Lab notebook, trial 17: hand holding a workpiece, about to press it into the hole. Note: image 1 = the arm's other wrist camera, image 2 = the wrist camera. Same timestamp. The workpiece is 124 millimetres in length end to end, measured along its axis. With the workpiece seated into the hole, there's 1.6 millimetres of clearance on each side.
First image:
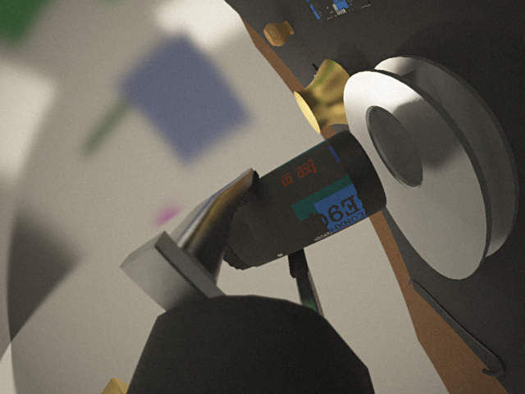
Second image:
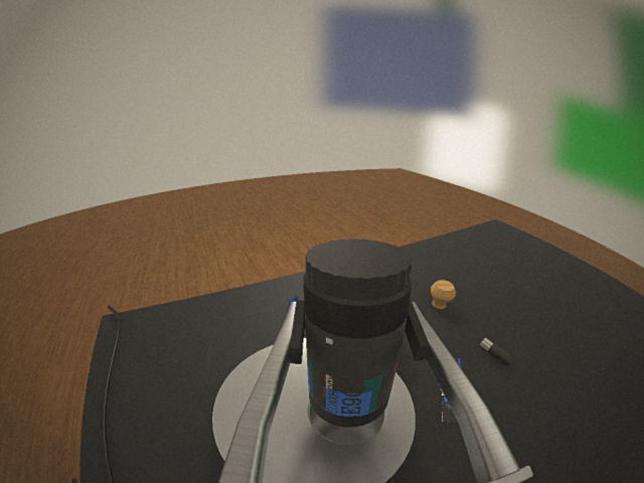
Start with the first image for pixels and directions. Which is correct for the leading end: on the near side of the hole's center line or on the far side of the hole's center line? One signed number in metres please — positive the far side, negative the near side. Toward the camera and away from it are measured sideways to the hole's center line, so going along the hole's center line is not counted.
-0.0007
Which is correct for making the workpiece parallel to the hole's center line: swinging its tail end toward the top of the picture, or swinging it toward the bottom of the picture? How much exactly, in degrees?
2° down
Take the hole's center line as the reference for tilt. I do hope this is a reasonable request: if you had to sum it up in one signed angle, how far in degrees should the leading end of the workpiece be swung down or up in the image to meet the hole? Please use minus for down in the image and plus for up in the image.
+2°
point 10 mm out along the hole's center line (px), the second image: x=349, y=404
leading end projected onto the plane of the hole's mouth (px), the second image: x=346, y=410
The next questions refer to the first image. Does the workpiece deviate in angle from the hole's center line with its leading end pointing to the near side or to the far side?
near side
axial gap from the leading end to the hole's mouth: 0.0263 m
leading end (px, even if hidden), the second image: x=349, y=396
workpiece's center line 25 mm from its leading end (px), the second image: x=350, y=376
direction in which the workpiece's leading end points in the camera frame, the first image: [0.82, -0.46, -0.34]
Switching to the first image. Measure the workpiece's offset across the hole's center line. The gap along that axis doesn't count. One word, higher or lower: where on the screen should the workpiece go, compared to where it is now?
higher
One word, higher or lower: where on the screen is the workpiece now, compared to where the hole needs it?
lower
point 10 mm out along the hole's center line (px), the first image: x=382, y=154
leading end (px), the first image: x=366, y=167
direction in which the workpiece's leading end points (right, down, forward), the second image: [0.01, 0.95, 0.31]
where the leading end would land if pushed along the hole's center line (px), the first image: x=393, y=151
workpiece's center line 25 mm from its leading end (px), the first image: x=337, y=183
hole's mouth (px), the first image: x=392, y=148
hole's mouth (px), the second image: x=347, y=409
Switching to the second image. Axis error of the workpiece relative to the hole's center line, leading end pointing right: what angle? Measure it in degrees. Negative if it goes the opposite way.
3
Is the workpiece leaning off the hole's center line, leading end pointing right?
yes
